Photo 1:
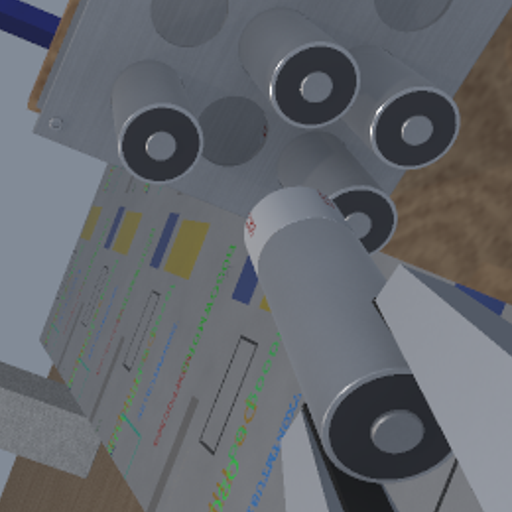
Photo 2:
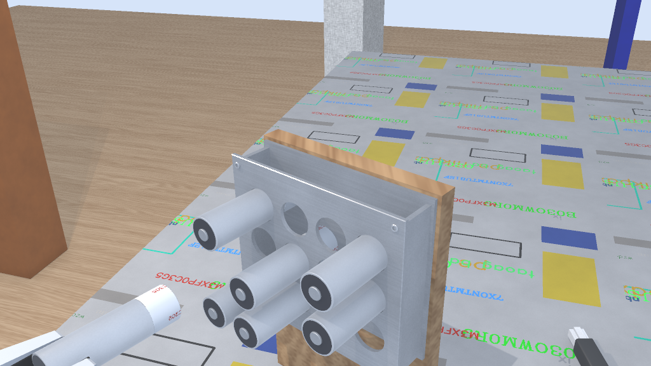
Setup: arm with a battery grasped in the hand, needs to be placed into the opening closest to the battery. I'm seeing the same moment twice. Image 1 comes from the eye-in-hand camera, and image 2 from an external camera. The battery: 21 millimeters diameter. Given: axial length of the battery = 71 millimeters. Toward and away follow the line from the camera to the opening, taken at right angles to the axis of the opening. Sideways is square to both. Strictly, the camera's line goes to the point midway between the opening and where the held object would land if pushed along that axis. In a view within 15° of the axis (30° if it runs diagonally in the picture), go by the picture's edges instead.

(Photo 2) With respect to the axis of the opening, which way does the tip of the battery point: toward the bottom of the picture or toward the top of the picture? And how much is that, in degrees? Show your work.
Tip at (169, 301)
50 mm back along its center line: (83, 350)
If it were straight, that would be at (83, 352)
The difference has a component of 1.3 px toward the top of the picture
At about 2.08 px/mm, that's 1.3 / 2.08 = 0.6 mm
Its rear end leans asin(0.6 / 50) = 1° that way, so its tip points toward the bottom of the picture
Answer: down, 1°
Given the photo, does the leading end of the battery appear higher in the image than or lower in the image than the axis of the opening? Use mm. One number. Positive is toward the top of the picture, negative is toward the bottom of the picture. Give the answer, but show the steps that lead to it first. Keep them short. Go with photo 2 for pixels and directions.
Tip at (169, 301), opening at (263, 243)
Gap along the axis ≈ 71.7 mm
Pushed straight in, it lands at (265, 245)
Its miss has a component of 2.7 px toward the bottom of the picture
Scale that way ≈ 1.62 px/mm
Offset = 2.7 / 1.62 = 1.7 mm
Answer: -1.7
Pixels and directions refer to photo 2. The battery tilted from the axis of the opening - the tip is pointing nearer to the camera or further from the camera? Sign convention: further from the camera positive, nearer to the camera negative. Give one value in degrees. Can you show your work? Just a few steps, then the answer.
If it were straight, the battery would be seen about 65° from end-on
It's seen about 65° from end-on
Its rear end leans 65 - 65 = 0°
Answer: 0
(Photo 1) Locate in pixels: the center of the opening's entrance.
(231, 131)
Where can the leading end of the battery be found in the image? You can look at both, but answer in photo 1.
(292, 230)
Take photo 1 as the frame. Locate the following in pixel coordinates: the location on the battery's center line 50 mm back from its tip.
(356, 354)
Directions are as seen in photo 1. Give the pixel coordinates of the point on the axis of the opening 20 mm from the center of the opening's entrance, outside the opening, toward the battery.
(243, 154)
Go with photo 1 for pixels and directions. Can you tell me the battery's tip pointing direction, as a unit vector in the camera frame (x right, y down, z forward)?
[0.05, -0.44, 0.90]
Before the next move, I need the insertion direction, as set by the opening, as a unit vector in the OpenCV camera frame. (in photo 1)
[0.04, -0.44, 0.90]
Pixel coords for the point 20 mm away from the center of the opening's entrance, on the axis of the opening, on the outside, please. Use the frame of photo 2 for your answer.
(239, 257)
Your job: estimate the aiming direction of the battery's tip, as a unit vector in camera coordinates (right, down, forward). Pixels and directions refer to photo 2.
[0.65, -0.34, 0.68]
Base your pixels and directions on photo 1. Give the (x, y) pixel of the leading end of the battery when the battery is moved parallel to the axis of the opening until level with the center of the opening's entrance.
(236, 129)
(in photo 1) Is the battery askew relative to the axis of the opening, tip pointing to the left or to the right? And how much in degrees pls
right, 1°
